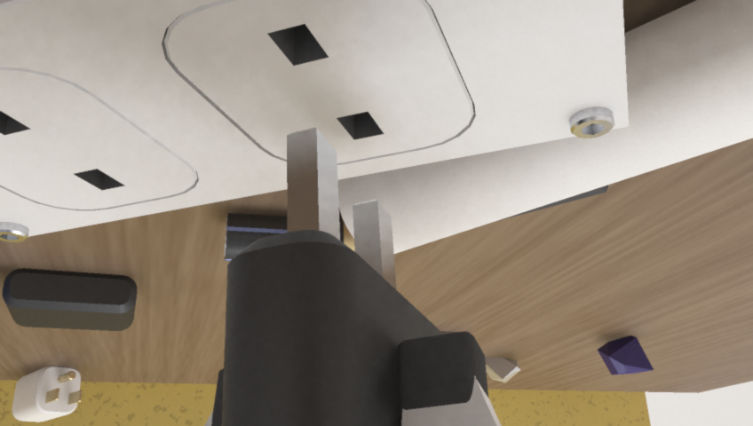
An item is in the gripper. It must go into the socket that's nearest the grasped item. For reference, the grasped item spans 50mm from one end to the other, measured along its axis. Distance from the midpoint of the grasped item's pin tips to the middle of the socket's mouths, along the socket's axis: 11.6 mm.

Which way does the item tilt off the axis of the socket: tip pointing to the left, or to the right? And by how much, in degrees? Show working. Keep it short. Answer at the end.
Tip at (345, 177)
30 mm back along its center line: (354, 394)
If it were straight, that would be at (347, 396)
The difference has a component of 6.7 px to the right
At about 8.18 px/mm, that's 6.7 / 8.18 = 0.8 mm
Its rear end leans asin(0.8 / 30) = 2° that way, so its tip points to the left
Answer: Left, 2°

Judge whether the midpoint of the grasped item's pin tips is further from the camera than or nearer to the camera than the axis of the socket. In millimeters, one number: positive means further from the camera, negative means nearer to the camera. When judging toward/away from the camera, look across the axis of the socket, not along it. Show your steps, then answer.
Tip at (345, 177), socket at (332, 89)
Gap along the axis ≈ 11.6 mm
Pushed straight in, it lands at (344, 106)
Its miss has a component of 16.4 px further from the camera
Scale that way ≈ 3.76 px/mm
Offset = 16.4 / 3.76 = 4.4 mm
Answer: 4.4

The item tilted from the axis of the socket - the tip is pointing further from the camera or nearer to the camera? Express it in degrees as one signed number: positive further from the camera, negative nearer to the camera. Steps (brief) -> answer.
If it were straight, the item would be seen about 64° from end-on
It's seen about 62° from end-on
Its rear end leans 64 - 62 = 2° nearer to the camera, so its tip points further from the camera
Answer: 2

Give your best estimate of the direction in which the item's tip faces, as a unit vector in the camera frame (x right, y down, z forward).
[-0.06, -0.90, 0.43]
